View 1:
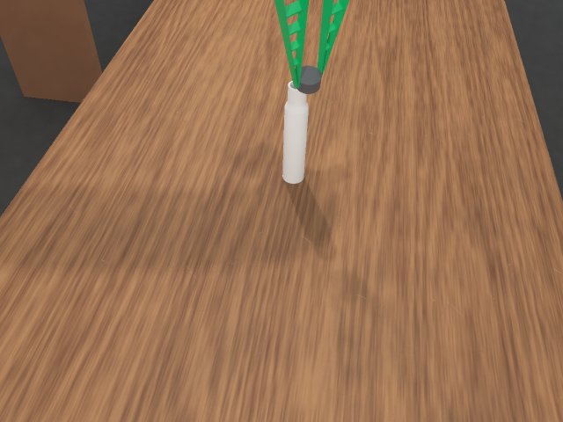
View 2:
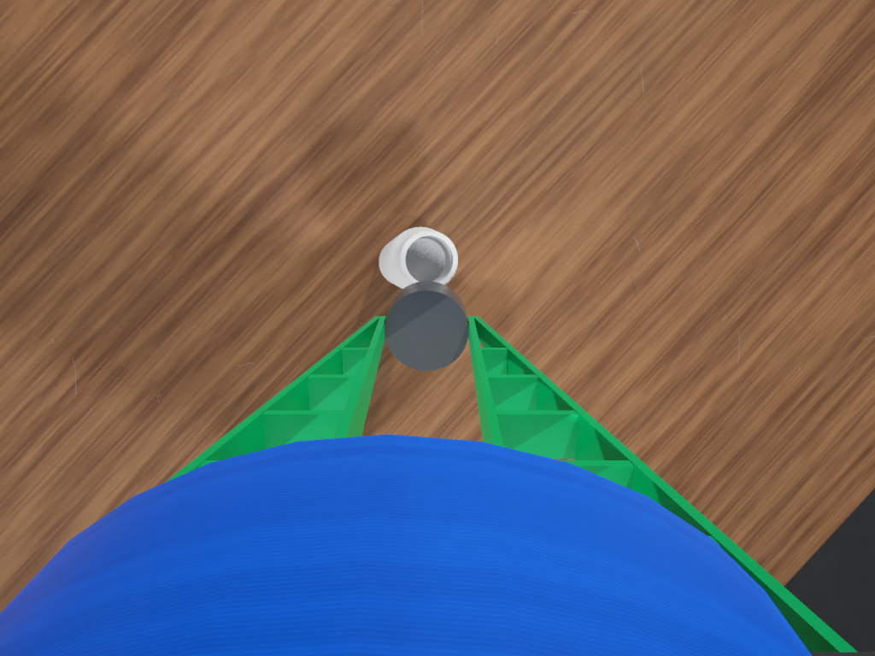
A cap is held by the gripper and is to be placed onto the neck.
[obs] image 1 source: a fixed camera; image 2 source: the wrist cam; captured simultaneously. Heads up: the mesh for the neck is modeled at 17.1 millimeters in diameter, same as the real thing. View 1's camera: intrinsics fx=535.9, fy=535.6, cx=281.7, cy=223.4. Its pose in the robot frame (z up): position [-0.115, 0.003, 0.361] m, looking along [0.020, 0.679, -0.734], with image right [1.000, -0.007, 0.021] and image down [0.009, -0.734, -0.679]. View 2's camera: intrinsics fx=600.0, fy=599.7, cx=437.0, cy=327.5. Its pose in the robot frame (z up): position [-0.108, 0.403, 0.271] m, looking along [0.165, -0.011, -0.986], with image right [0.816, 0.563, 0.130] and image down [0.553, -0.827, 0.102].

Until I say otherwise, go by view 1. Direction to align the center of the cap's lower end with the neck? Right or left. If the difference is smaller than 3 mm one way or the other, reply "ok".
Left
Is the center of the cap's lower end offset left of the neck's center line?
No
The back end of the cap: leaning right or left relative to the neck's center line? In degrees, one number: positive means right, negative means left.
1.3
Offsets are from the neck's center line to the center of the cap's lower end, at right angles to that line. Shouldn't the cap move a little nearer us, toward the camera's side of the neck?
No
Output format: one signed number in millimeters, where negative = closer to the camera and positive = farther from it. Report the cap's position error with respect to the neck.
-14
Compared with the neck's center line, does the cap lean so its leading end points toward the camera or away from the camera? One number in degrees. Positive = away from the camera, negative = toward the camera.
13.6
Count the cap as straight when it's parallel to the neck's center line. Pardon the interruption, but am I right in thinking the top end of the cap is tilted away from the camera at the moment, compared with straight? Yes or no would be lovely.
No
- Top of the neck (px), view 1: (297, 85)
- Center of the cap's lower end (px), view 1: (307, 84)
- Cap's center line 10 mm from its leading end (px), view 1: (308, 76)
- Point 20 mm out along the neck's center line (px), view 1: (298, 64)
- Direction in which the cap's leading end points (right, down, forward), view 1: [-0.03, 0.49, 0.87]
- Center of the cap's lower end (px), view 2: (427, 319)
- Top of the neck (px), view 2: (429, 259)
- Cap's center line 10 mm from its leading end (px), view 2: (426, 330)
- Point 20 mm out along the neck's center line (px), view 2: (438, 259)
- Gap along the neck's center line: 0.010 m
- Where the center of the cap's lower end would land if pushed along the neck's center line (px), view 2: (423, 316)
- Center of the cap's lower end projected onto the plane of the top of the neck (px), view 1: (307, 94)
